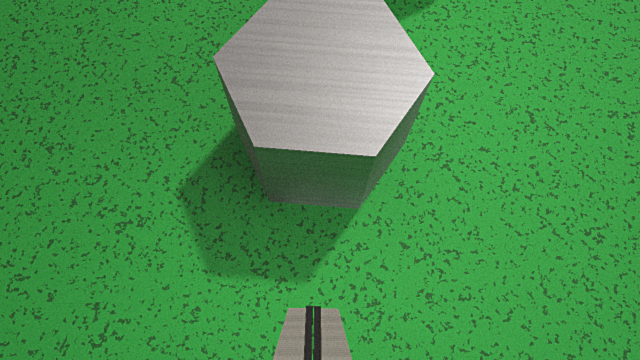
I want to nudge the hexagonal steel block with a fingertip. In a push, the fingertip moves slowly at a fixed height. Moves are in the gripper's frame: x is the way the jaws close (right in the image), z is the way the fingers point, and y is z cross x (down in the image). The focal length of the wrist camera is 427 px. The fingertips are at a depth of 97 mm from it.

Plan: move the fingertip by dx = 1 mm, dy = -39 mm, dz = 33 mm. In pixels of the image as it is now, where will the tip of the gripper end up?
(321, 125)

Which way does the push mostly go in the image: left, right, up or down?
up

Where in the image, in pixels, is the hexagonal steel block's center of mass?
(321, 105)

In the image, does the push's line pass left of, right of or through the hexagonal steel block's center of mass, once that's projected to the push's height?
Through it

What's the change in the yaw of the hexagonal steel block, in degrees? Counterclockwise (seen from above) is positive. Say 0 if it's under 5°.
0
